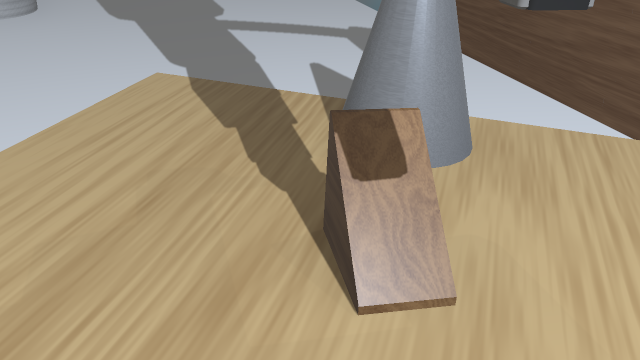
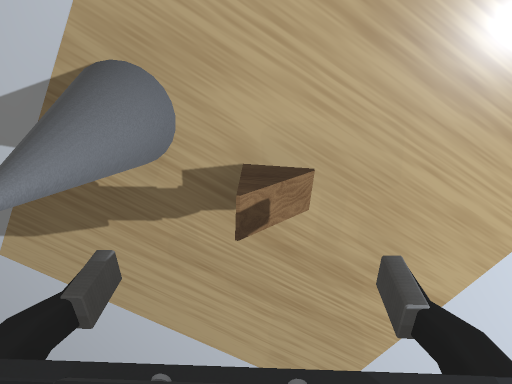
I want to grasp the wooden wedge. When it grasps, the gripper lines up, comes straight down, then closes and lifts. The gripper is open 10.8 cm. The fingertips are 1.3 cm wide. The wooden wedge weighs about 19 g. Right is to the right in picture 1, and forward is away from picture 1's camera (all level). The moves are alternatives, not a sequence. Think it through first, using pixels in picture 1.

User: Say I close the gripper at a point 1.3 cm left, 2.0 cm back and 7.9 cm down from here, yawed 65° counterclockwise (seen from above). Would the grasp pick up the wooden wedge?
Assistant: Open fingertips: (178, 224) and (536, 269)
Their height above the table: 1.0 cm
Way in: clear.
The fingers overlap it by 1.9 cm from their tips.
Width at the pads: 3.0 cm
Once gripped, the pads press on it about 10° from head-on.
Weight: about 19 g
Center of mass: (381, 211), 1.3 cm horizontally from the middle of where it's gripped
The pads can hold that.
Answer: Yes

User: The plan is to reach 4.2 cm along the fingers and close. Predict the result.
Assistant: Open fingertips: (345, 61) and (493, 192)
Their height above the table: 4.6 cm
Way in: clear.
Between the pads: nothing. They close 0.3 cm short of it.
Answer: The fingers miss it, and close on air.

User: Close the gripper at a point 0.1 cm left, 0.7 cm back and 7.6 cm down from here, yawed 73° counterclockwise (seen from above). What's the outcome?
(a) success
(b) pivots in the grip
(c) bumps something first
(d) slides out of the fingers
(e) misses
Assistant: Open fingertips: (219, 208) and (557, 225)
Their height above the table: 1.2 cm
Way in: clear.
The fingers overlap it by 2.8 cm from their tips.
Width at the pads: 3.1 cm
Once gripped, the pads press on it about 10° from head-on.
Weight: about 19 g
Center of mass: (381, 211), 0.2 cm horizontally from the middle of where it's gripped
The pads can hold that.
Answer: a

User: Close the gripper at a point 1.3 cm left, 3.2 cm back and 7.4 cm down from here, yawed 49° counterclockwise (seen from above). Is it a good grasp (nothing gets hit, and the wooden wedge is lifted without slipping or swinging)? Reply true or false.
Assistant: Open fingertips: (197, 209) and (560, 319)
Their height above the table: 1.4 cm
Way in: clear.
The fingers overlap it by 0.3 cm from their tips.
They meet a corner or a slope.
That's too steep for friction to hold.
Answer: false

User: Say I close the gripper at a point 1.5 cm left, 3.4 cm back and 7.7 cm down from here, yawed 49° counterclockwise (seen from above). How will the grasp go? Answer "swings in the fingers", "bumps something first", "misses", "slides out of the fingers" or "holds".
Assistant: Open fingertips: (187, 218) and (548, 330)
Their height above the table: 1.1 cm
Way in: clear.
The fingers overlap it by 0.5 cm from their tips.
They meet a corner or a slope.
That's too steep for friction to hold.
Answer: slides out of the fingers
